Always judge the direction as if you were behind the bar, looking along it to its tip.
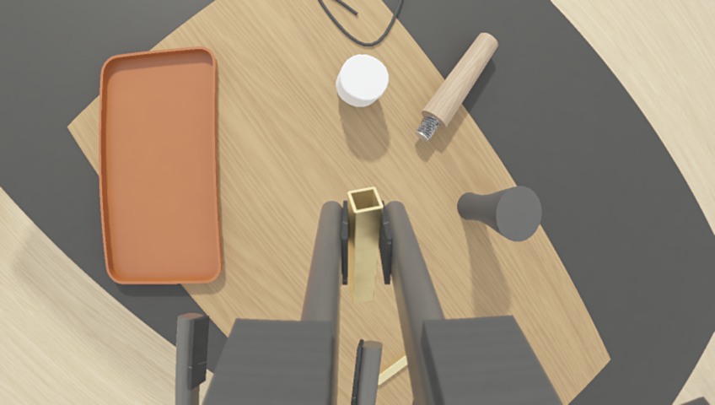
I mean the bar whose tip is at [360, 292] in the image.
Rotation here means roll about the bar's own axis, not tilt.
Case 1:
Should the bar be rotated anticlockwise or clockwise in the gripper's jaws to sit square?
Clockwise
